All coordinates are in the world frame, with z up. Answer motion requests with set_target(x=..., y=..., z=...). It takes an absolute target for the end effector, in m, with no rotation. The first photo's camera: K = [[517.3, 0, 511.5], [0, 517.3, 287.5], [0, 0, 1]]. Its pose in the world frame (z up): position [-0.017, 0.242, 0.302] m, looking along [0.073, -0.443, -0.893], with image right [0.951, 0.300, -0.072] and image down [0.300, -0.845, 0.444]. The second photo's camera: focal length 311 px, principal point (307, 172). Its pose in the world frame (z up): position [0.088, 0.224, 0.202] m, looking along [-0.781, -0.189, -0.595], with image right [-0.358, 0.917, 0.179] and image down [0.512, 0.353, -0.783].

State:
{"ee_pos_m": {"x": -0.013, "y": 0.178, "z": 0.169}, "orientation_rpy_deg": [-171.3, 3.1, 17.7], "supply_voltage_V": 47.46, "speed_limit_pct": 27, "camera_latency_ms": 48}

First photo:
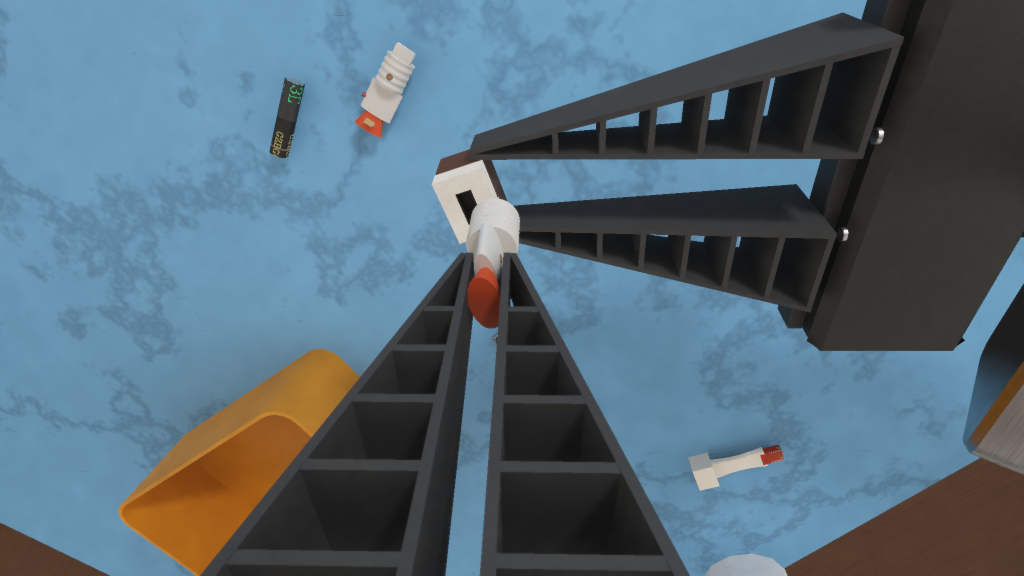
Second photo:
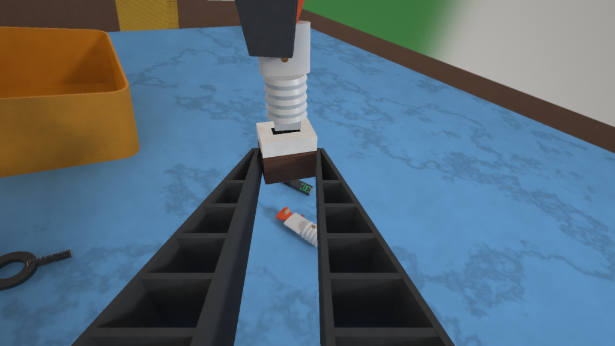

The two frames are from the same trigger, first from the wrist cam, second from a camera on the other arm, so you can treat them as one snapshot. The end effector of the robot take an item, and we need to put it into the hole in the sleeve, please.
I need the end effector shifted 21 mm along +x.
set_target(x=0.008, y=0.178, z=0.169)

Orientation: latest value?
[-171.3, 3.1, 17.7]
